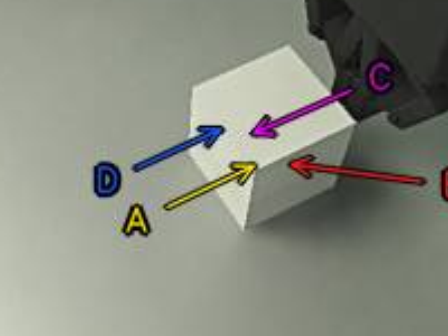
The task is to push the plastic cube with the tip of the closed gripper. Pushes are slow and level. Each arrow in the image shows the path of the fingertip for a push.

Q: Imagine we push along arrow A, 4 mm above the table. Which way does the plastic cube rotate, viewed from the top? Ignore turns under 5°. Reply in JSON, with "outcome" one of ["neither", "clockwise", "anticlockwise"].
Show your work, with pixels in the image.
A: The push goes from [167, 207] to [253, 166].
In the image, it goes mostly right.
The center of mass is at [265, 138]. Projected to the push's height, it's at [261, 162].
The push's line passes through the center of mass.
Pushing right, through the center of mass, slides it with almost no turn.
Answer: {"outcome": "neither"}
